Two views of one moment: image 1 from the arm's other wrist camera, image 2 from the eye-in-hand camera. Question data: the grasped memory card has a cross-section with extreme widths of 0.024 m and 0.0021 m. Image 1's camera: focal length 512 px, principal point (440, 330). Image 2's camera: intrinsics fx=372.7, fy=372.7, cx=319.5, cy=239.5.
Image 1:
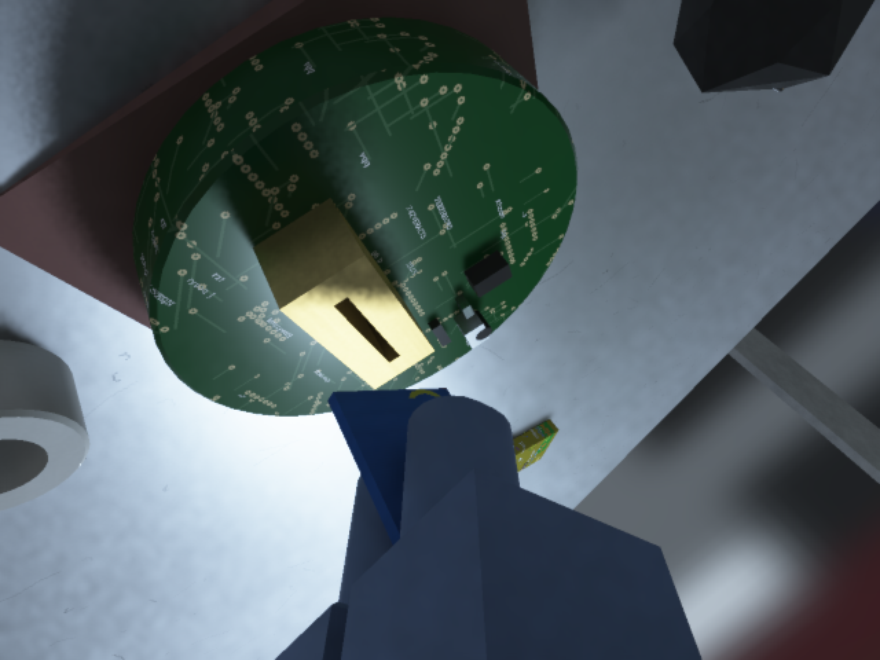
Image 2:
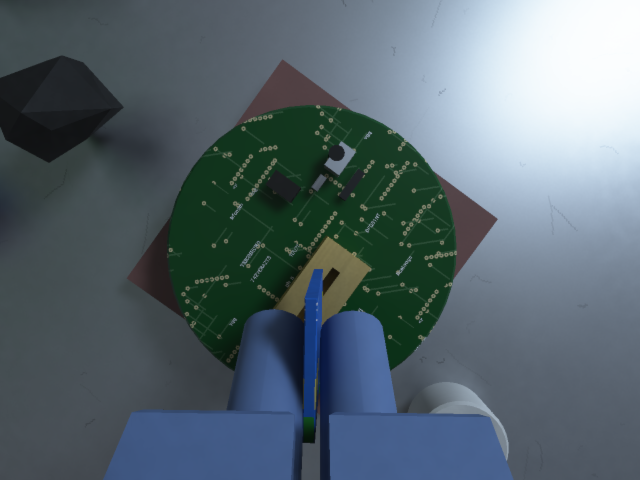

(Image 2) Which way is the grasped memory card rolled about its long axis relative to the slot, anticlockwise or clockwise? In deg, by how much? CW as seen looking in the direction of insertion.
35° anticlockwise
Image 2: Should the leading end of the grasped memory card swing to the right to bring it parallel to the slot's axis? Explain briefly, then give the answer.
Leading end at (317, 317)
30 mm back along its center line: (310, 367)
If it were straight, that would be at (318, 362)
The difference has a component of 8.1 px to the left
At about 6.04 px/mm, that's 8.1 / 6.04 = 1.3 mm
Its rear end leans asin(1.3 / 30) = 2° that way, so its leading end points to the right
Final answer: no
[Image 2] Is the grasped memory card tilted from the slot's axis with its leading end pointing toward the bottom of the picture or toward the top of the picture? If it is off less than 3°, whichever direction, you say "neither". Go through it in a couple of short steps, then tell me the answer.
Leading end at (317, 317)
30 mm back along its center line: (310, 367)
If it were straight, that would be at (318, 362)
The difference has a component of 5.1 px toward the bottom of the picture
At about 5.95 px/mm, that's 5.1 / 5.95 = 0.9 mm
Its rear end leans asin(0.9 / 30) = 2° that way, so its leading end points toward the top of the picture
Final answer: neither
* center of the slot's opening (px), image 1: (370, 333)
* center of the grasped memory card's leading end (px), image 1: (391, 392)
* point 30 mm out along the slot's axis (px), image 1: (452, 483)
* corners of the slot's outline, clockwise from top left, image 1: (333, 306), (347, 297), (400, 355), (389, 363)
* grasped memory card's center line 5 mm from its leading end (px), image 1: (404, 416)
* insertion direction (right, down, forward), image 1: [-0.47, -0.73, 0.50]
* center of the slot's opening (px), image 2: (310, 305)
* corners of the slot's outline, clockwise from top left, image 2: (332, 267), (340, 272), (288, 344), (280, 338)
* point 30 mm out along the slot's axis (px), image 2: (308, 338)
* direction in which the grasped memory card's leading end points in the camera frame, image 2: [0.03, -0.07, 1.00]
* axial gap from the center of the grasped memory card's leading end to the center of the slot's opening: 11.6 mm
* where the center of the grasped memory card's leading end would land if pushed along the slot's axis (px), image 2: (317, 306)
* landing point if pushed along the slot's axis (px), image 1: (364, 341)
